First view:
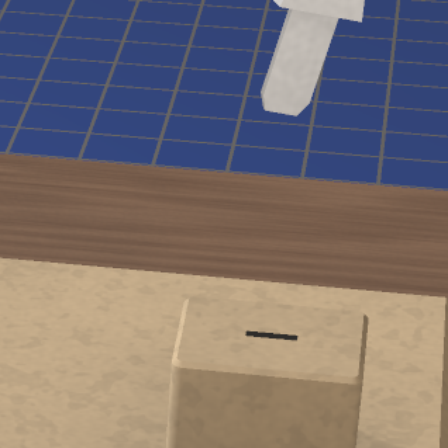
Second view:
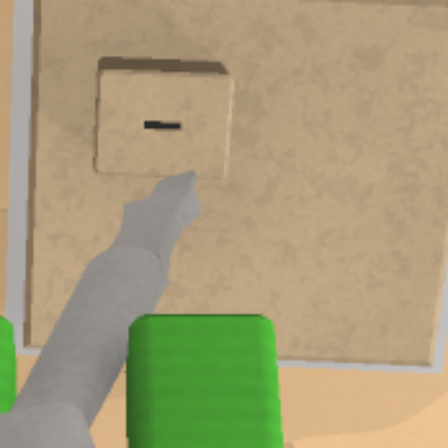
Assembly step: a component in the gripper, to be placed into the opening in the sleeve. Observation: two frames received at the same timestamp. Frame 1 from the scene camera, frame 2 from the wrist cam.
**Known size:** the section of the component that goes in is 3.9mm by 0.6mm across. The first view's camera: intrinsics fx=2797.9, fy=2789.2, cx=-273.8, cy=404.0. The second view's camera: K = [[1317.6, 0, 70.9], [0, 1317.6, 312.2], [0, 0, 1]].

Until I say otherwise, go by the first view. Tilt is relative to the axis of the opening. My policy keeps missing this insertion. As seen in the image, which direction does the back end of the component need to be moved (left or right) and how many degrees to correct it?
Left, 13 degrees

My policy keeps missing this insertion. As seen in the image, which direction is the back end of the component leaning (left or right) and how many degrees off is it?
Right, 13 degrees

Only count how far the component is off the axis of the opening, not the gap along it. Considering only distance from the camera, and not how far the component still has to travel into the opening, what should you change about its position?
Move it closer to the camera

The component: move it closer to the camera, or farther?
Closer

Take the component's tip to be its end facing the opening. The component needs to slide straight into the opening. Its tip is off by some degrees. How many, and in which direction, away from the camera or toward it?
8 degrees, toward the camera.

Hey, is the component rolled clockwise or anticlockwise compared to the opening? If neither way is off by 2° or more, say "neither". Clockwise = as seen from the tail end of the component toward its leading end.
anticlockwise

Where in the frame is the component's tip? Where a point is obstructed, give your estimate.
[280, 112]

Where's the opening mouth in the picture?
[271, 335]

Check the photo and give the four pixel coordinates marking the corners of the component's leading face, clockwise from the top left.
[263, 108], [294, 113], [296, 116], [265, 110]

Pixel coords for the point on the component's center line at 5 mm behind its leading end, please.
[300, 51]

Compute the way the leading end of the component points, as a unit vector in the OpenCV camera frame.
[-0.23, 0.88, 0.42]

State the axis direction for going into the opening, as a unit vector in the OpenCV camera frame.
[0.02, 0.86, 0.51]

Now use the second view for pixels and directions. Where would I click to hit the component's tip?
[179, 175]

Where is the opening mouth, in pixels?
[163, 125]

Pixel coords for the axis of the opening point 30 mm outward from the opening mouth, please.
[178, 186]

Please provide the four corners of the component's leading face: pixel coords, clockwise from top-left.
[166, 177], [192, 170], [193, 174], [167, 181]

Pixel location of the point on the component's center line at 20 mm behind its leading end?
[136, 256]

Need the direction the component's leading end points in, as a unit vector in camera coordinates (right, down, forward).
[0.25, -0.43, 0.87]

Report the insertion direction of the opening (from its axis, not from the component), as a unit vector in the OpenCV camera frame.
[0.02, -0.31, 0.95]

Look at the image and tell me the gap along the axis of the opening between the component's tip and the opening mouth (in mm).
19 mm

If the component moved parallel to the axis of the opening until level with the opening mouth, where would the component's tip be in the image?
[170, 139]

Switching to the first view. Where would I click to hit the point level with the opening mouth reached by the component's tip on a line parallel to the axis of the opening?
[262, 326]
